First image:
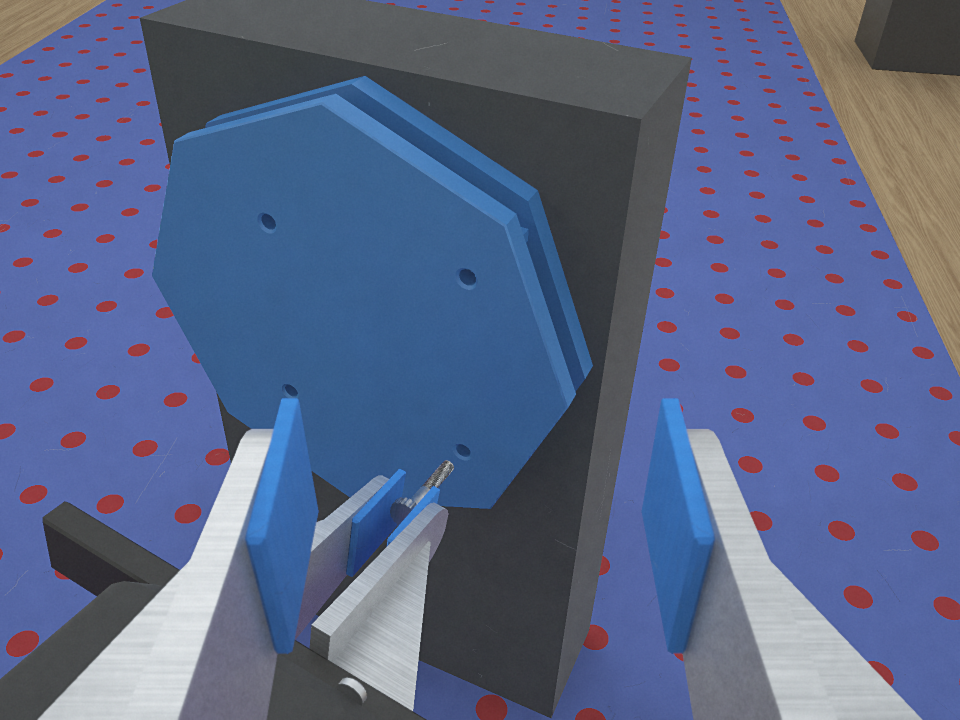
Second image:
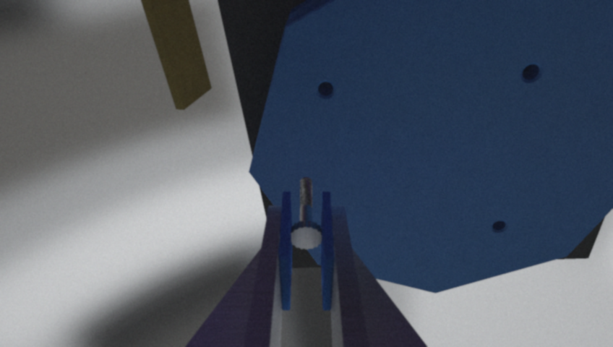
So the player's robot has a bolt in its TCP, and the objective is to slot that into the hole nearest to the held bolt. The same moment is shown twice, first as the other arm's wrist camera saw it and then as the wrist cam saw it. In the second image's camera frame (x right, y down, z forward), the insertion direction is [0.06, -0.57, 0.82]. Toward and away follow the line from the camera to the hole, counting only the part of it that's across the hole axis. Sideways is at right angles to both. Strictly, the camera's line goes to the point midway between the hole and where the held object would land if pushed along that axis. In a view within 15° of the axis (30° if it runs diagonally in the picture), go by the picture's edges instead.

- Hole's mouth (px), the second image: (325, 89)
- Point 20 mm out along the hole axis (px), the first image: (425, 504)
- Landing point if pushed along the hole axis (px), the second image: (310, 141)
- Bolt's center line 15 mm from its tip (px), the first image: (414, 504)
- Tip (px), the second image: (306, 181)
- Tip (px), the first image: (448, 465)
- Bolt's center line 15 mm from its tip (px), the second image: (306, 224)
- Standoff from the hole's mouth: 19.7 mm
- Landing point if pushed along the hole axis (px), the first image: (484, 413)

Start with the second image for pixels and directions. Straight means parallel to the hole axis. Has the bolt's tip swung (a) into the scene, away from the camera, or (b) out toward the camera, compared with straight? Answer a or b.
b

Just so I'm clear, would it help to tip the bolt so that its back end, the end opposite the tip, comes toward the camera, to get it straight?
Yes
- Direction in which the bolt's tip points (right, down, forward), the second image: [0.00, -0.63, 0.77]
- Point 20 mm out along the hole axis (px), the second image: (323, 125)
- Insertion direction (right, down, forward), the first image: [0.42, -0.55, 0.72]

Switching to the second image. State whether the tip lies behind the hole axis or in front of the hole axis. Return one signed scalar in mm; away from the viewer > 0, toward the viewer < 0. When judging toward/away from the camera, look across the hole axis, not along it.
16.3

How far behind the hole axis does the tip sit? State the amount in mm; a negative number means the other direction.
16.3
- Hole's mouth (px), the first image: (462, 452)

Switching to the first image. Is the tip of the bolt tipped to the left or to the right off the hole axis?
Right

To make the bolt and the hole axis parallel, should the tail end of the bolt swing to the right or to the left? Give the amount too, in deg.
Right, 4°
